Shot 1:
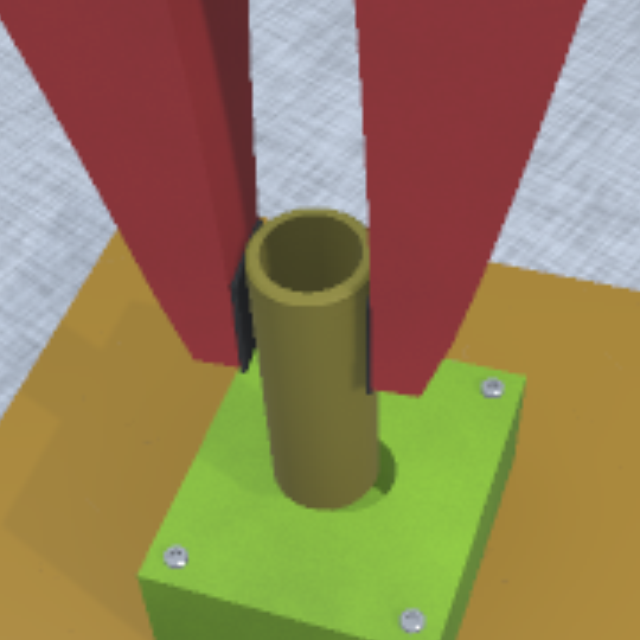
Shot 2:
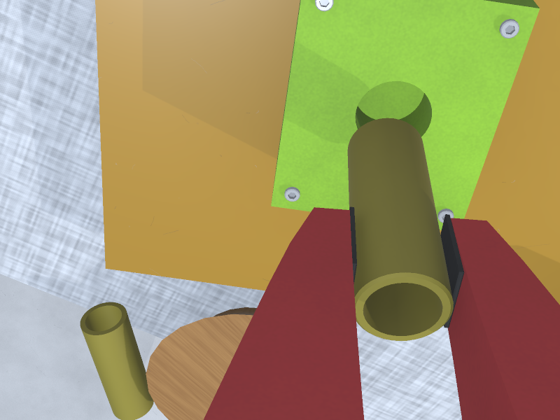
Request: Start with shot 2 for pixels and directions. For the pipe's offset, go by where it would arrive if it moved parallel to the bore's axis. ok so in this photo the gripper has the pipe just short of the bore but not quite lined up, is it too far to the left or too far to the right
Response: too far to the left

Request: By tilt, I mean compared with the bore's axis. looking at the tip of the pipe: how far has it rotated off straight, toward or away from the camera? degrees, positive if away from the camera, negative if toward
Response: -4°

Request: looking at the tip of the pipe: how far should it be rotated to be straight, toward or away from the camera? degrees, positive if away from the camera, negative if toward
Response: +4°

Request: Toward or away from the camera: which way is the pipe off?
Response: Away from the camera

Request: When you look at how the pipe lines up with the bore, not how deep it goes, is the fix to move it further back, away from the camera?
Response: No

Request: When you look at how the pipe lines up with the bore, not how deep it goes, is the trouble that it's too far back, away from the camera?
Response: Yes
